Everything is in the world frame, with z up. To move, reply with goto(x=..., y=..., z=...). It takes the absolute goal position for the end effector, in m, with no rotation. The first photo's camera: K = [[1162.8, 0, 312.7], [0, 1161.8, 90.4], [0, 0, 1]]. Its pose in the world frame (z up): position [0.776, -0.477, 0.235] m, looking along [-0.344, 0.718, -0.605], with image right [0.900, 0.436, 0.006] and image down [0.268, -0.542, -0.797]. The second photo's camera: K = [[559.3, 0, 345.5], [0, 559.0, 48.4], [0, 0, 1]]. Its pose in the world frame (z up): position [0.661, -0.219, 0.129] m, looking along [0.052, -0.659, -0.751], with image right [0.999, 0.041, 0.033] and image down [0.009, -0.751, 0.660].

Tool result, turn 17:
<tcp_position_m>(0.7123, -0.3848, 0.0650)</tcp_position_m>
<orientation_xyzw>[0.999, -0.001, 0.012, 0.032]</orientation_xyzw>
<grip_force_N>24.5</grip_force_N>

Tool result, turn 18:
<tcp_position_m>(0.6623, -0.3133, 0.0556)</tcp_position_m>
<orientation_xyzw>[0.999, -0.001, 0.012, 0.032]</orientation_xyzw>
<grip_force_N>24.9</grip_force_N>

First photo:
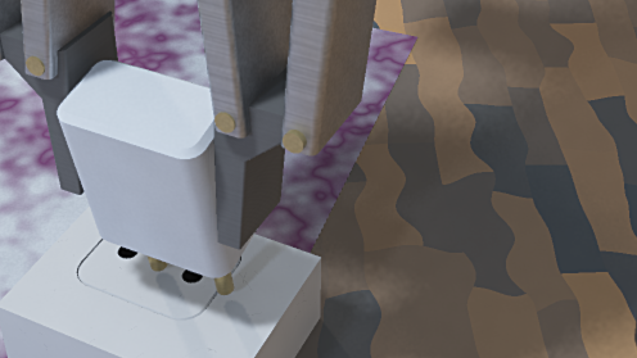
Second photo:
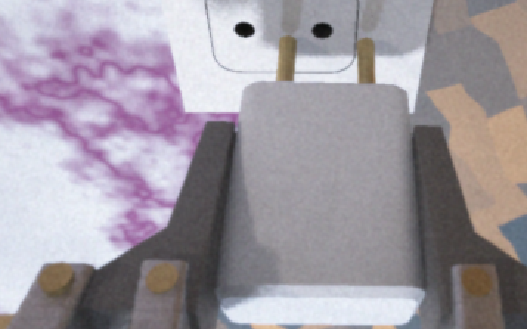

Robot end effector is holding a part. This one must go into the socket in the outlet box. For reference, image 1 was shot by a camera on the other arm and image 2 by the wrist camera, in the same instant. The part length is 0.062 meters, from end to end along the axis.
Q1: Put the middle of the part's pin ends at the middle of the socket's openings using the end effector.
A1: goto(x=0.6516, y=-0.3114, z=0.0539)
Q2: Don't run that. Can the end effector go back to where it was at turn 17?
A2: goto(x=0.7123, y=-0.3848, z=0.0650)
